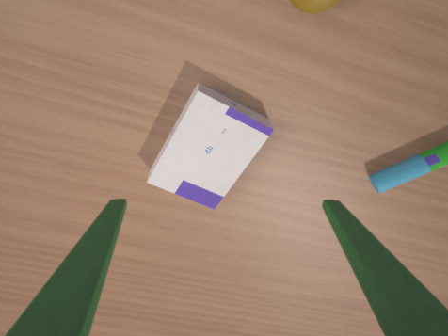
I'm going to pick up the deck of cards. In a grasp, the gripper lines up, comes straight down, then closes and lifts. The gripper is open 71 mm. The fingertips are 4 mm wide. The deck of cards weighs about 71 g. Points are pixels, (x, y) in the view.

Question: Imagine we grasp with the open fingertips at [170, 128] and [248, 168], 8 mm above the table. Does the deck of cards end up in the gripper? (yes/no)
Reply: yes
